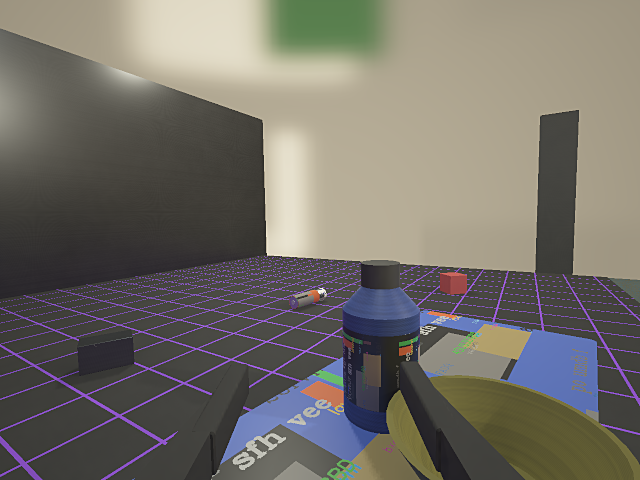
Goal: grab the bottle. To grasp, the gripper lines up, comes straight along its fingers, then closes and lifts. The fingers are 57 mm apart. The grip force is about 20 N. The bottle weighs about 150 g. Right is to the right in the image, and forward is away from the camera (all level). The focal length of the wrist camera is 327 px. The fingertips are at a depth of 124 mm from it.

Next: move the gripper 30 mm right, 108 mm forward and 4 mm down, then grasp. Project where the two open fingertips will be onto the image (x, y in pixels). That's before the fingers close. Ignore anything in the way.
[325, 307] and [405, 305]

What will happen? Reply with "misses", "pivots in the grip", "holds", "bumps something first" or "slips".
bumps something first
